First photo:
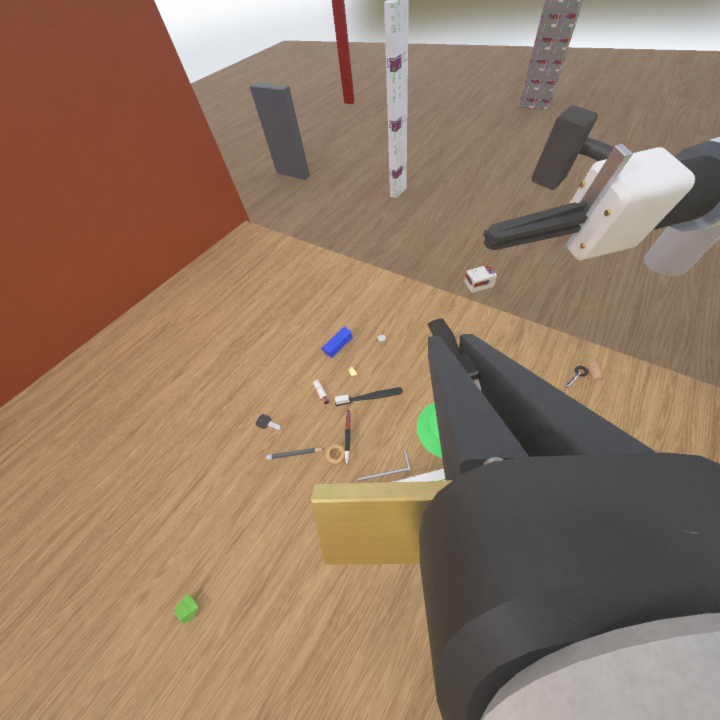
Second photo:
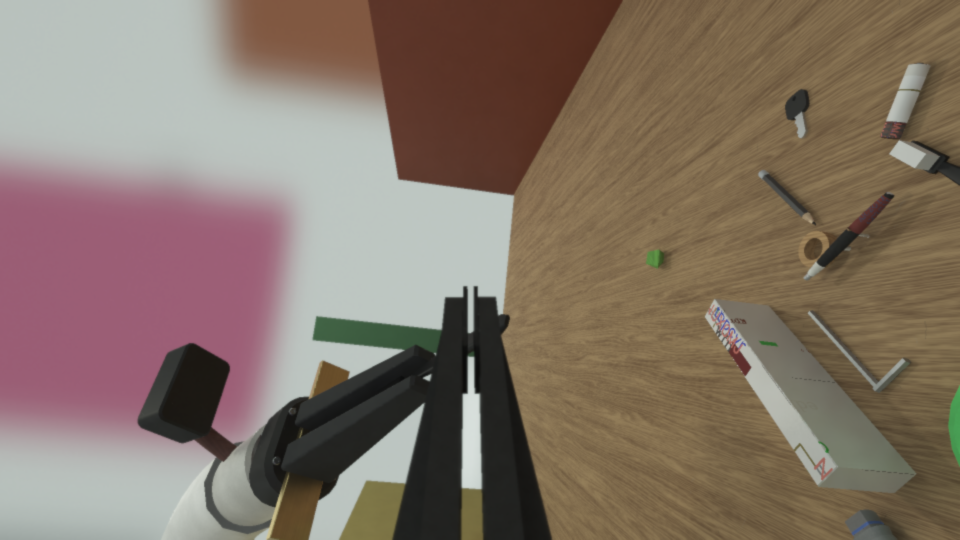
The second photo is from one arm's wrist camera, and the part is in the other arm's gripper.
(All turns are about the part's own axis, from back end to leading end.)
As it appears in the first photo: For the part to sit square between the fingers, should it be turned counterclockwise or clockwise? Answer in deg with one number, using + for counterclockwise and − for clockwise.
-15.4
